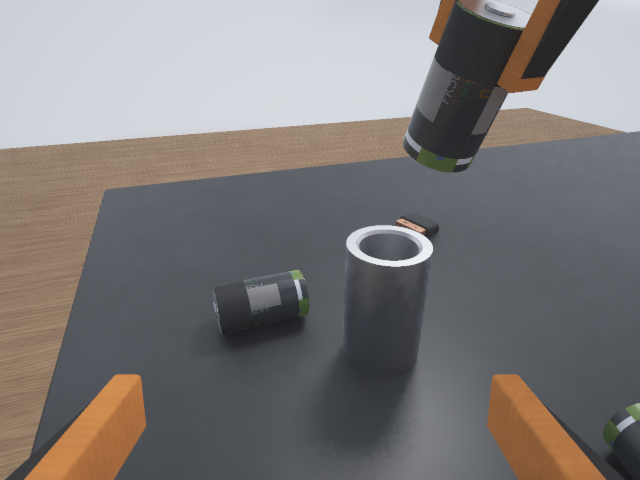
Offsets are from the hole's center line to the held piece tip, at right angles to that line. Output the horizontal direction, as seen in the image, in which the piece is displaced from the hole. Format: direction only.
right
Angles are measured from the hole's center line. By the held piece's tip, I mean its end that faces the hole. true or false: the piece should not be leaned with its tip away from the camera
true
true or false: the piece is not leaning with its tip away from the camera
false
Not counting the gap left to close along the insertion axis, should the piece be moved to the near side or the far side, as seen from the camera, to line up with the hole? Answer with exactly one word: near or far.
far
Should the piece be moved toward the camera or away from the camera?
away from the camera
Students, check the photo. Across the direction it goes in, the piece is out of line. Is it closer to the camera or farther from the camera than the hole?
Closer
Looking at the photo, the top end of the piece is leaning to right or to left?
right
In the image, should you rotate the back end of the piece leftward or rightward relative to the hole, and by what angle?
Leftward, 14°
